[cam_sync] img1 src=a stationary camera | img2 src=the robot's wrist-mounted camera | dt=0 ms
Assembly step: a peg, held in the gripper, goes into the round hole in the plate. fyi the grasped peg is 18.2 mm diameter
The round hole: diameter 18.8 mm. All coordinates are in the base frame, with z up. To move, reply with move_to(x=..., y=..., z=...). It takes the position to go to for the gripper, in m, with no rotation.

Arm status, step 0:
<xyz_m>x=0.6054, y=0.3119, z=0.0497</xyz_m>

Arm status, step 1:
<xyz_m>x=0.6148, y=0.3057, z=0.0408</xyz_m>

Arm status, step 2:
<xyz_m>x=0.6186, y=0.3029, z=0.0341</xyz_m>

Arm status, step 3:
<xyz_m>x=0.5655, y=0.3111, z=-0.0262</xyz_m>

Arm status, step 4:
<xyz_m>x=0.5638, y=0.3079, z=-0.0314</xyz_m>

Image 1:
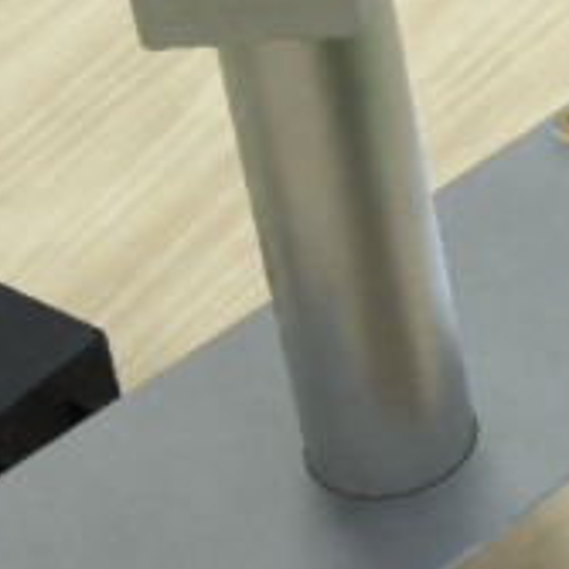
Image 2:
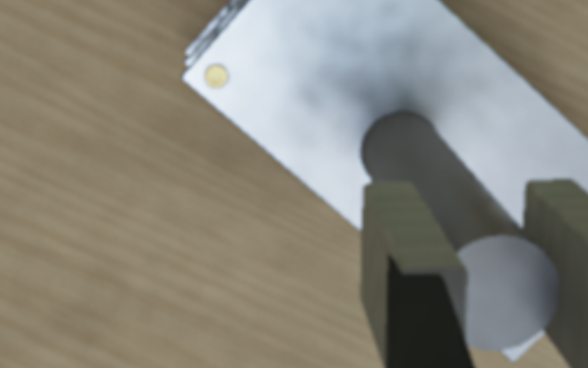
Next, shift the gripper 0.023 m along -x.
move_to(x=0.5408, y=0.3079, z=-0.0314)
